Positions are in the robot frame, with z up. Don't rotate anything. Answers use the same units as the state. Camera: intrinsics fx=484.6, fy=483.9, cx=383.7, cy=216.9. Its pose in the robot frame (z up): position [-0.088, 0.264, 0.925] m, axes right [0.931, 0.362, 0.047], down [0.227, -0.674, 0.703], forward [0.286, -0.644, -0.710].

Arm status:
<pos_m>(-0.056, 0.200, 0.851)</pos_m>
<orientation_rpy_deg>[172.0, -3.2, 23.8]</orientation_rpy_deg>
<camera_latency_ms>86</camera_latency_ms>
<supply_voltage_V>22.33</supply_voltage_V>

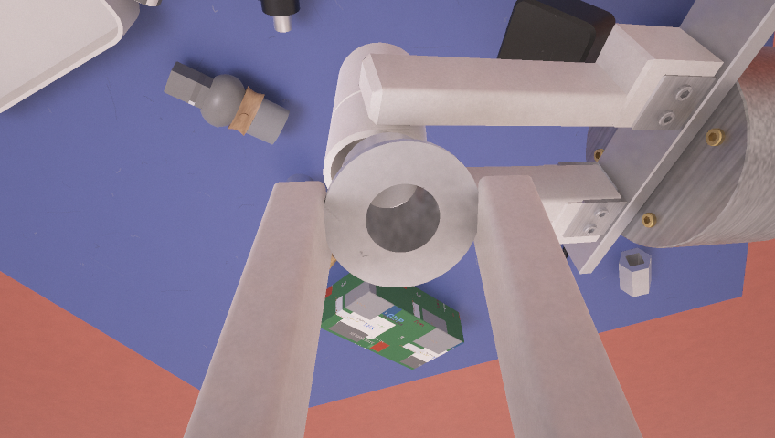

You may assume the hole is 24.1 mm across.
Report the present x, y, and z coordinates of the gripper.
(-0.056, 0.200, 0.851)

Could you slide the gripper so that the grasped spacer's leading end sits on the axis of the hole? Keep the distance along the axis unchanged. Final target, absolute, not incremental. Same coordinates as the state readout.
(-0.057, 0.195, 0.851)
